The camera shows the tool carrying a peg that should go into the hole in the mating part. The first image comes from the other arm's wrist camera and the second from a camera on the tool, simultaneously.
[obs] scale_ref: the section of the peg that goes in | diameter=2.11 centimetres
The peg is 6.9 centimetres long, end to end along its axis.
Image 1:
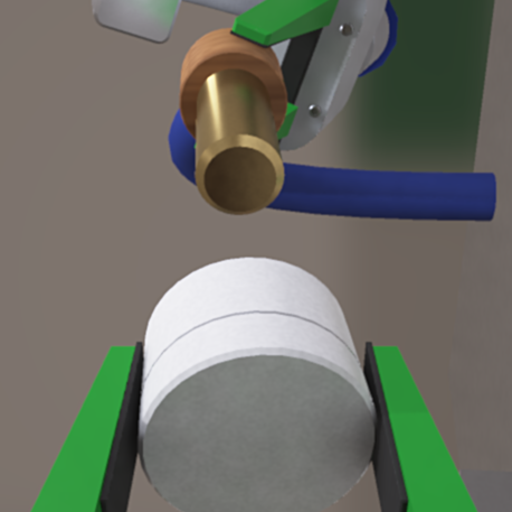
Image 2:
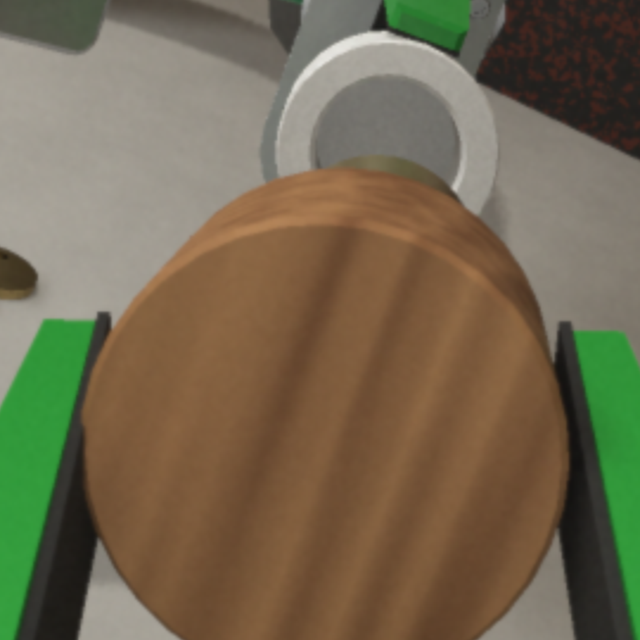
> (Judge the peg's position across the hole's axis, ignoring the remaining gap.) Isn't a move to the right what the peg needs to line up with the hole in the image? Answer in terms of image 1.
No
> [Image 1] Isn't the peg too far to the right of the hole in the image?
Yes
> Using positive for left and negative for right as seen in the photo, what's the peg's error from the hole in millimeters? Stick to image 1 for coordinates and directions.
-3.3 mm
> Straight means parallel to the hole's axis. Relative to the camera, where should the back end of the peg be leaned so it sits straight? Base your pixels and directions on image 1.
Away from the camera
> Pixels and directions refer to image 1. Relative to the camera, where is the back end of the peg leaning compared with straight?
Toward the camera
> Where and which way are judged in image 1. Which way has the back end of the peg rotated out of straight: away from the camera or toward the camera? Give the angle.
Toward the camera, 3.7°
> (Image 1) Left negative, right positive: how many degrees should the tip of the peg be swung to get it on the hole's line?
1.9°
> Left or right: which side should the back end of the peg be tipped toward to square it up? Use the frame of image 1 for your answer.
Left
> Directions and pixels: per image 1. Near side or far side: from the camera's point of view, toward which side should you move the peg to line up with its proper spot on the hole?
Far side
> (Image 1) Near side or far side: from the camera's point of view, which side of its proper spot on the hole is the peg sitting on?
Near side
